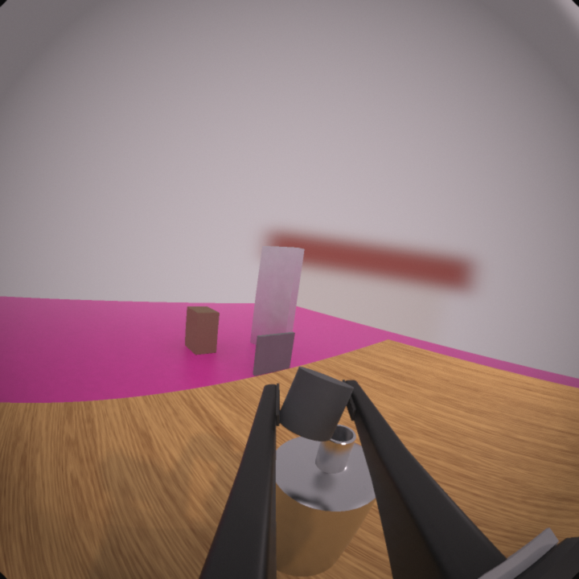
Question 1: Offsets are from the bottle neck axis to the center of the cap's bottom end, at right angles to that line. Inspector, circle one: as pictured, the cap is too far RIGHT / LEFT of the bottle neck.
Left
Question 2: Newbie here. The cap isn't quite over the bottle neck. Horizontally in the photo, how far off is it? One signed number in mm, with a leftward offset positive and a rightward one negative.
+14.7 mm
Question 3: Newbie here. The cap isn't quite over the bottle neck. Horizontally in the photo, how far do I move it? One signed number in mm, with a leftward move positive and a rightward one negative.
-14.7 mm
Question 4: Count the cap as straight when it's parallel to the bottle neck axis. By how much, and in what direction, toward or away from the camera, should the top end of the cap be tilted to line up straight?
18.9° toward the camera
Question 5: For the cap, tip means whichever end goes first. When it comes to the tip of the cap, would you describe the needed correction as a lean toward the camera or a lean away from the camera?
Away
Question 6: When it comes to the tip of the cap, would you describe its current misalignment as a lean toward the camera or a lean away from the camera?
Toward
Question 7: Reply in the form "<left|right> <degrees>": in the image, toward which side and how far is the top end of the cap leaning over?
right 10.3
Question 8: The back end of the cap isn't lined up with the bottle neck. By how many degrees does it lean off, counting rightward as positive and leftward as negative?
+10.3°
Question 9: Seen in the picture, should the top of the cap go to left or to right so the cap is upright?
left
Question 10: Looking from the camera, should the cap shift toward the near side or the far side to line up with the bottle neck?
Far side
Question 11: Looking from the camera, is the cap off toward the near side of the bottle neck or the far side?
Near side
